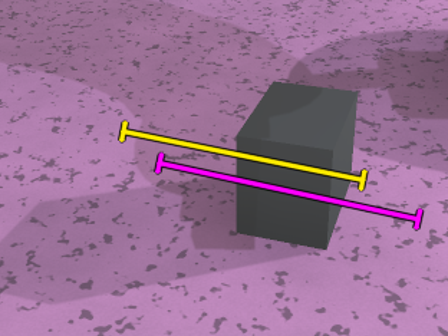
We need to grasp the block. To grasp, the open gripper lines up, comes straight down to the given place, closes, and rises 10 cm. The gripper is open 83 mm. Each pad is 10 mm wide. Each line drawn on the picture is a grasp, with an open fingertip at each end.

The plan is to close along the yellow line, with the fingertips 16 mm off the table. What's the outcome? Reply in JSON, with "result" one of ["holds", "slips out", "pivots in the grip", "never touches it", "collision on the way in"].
{"result": "holds"}
